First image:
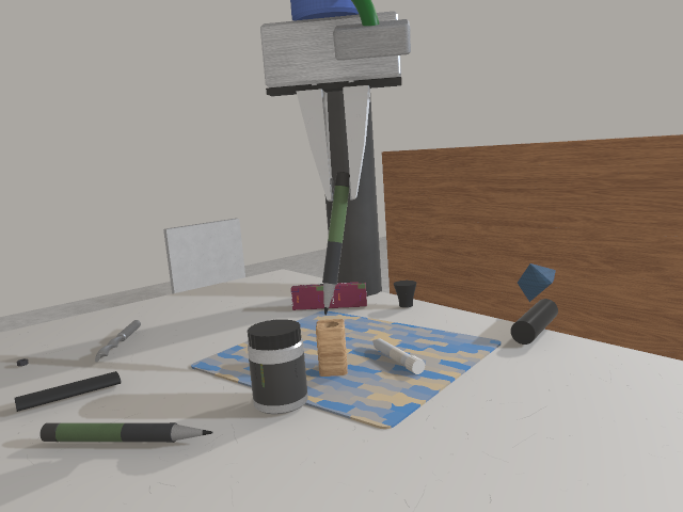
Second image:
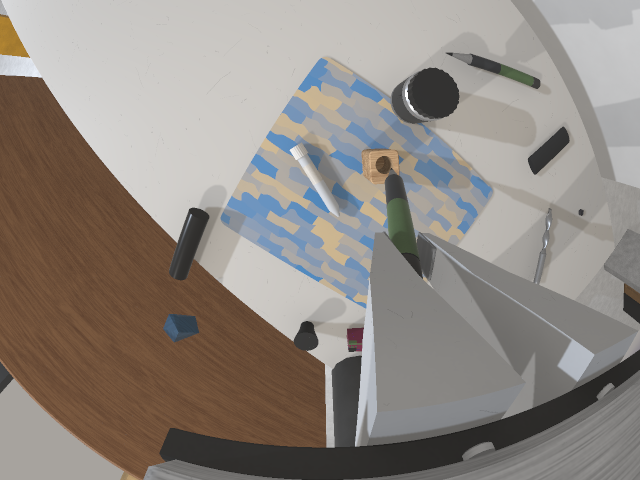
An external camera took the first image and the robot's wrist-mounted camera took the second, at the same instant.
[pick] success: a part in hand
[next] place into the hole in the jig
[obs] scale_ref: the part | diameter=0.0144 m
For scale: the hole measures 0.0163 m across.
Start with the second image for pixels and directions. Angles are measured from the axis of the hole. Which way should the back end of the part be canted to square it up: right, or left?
It should be canted right.
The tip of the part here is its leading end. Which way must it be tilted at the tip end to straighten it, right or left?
left
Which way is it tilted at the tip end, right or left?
right
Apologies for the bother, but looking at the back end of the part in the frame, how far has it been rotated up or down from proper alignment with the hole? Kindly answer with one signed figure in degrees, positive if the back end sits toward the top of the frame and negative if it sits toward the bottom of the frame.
-15°
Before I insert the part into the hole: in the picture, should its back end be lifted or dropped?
Lifted
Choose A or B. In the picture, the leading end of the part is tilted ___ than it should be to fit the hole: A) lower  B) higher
B
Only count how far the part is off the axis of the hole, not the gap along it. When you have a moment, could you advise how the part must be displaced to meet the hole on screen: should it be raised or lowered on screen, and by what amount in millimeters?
Raised, 2.5 mm
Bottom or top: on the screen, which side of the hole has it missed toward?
bottom
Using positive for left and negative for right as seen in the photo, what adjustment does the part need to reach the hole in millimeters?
+4.4 mm
